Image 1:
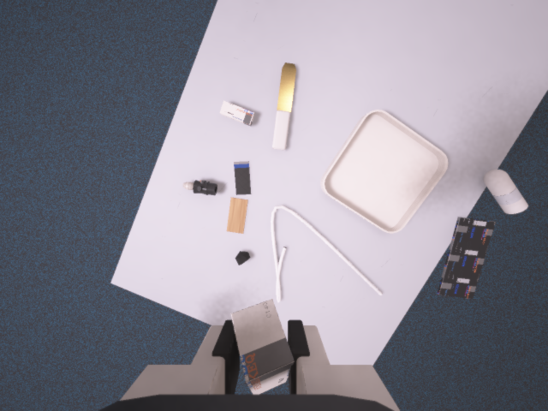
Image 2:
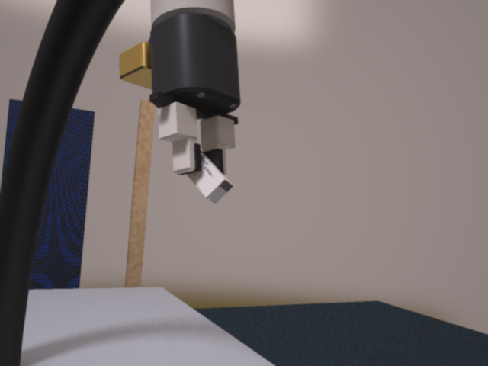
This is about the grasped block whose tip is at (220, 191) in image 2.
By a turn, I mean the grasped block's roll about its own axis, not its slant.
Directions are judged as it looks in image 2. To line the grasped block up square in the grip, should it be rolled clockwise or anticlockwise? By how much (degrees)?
19.8 degrees anticlockwise
